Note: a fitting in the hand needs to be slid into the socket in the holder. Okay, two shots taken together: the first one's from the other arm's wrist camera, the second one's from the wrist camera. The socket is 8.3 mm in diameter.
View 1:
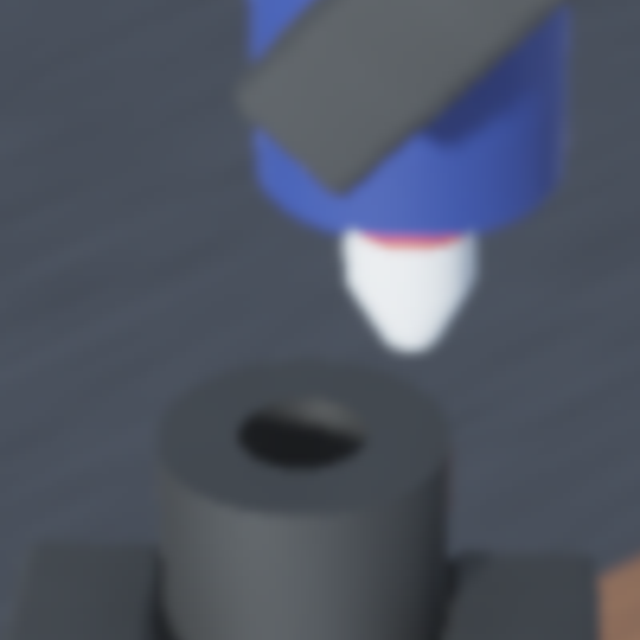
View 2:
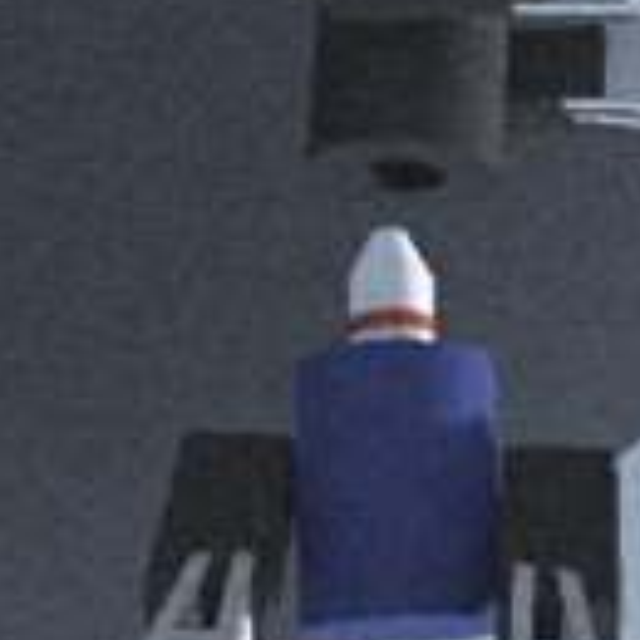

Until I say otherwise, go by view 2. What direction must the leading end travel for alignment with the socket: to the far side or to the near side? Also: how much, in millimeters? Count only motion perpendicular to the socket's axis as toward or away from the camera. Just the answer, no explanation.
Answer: Far side, 6.8 mm

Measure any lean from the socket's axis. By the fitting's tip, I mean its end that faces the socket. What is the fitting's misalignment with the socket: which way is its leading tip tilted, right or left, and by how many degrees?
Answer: Left, 5 degrees

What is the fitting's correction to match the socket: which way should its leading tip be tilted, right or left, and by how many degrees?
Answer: Right, 5 degrees

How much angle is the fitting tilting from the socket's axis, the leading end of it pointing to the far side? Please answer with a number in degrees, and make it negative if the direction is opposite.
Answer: 1

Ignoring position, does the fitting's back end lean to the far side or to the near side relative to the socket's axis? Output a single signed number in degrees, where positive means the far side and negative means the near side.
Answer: -1
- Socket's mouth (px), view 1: (302, 434)
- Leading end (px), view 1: (412, 331)
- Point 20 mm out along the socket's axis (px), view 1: (298, 145)
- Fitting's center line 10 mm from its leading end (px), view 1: (411, 190)
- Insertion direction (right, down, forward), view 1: [-0.02, 0.82, 0.58]
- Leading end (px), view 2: (387, 234)
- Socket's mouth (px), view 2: (402, 175)
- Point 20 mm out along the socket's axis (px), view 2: (390, 381)
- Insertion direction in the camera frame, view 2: [0.04, -0.98, 0.21]
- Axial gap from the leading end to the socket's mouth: 8.2 mm
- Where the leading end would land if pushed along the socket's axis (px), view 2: (393, 149)
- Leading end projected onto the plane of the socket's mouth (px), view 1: (411, 445)
